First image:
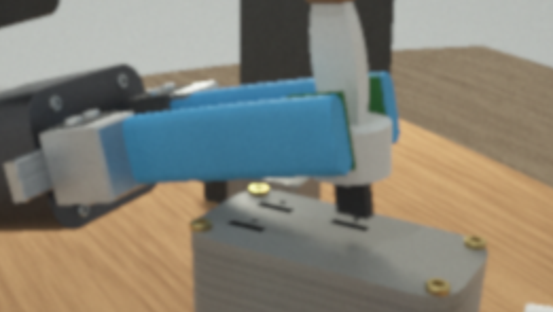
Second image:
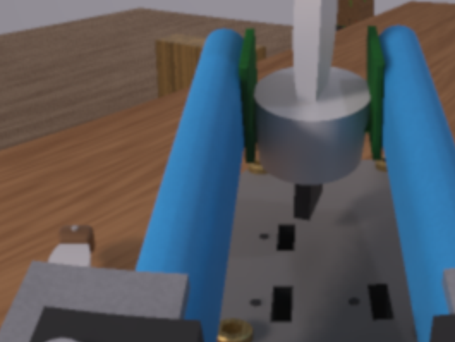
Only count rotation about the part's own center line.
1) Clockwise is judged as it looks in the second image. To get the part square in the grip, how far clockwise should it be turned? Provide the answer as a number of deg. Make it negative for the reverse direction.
-14
